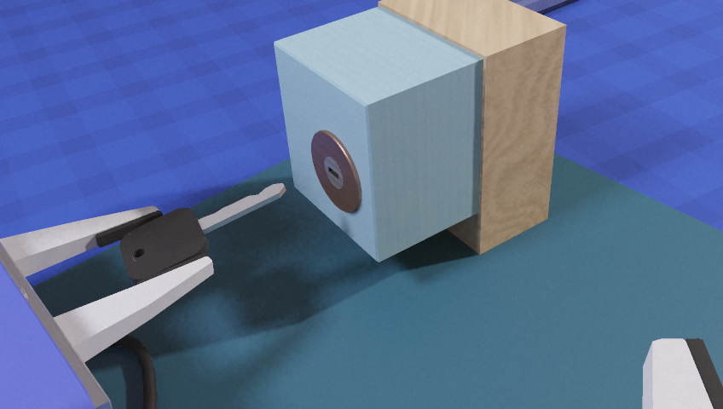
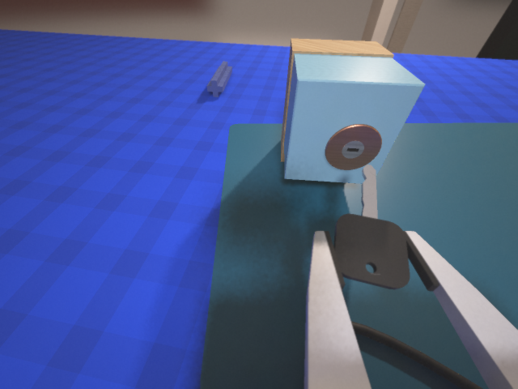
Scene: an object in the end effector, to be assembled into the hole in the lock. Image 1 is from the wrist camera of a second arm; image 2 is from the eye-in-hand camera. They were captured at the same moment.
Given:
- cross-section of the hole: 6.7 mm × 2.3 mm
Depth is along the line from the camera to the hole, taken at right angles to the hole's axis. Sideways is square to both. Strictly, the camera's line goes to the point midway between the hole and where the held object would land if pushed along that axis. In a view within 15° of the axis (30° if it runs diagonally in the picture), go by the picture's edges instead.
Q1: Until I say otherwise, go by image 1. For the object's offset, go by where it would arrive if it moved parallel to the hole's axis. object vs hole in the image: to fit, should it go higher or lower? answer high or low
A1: low
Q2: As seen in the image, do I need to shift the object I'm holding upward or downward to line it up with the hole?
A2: downward
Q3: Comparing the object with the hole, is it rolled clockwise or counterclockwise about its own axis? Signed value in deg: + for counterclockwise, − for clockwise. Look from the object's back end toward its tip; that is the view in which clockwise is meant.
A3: 1
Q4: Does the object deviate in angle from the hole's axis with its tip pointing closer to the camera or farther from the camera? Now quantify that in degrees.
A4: closer, 15 degrees
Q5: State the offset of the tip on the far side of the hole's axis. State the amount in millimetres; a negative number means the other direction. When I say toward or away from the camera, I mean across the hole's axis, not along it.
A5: -4.1
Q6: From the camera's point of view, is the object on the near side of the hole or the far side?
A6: The near side.
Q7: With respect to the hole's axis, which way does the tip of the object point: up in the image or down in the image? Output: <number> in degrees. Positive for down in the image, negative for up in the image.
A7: -3
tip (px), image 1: (284, 186)
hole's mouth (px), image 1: (333, 172)
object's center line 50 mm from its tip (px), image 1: (149, 251)
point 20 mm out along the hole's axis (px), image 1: (285, 193)
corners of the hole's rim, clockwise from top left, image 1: (328, 166), (338, 174), (339, 179), (329, 171)
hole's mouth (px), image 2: (352, 149)
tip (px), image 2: (368, 165)
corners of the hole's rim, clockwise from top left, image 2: (347, 147), (359, 148), (357, 151), (346, 151)
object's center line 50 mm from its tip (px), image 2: (369, 260)
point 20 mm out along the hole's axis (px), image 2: (361, 171)
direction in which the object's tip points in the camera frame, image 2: [0.25, -0.81, 0.53]
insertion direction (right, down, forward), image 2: [0.08, -0.71, 0.70]
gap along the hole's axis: 20.8 mm
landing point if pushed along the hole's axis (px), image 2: (358, 143)
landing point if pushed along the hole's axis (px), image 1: (335, 164)
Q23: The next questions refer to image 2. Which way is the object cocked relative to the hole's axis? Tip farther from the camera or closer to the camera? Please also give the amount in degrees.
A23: closer, 4 degrees
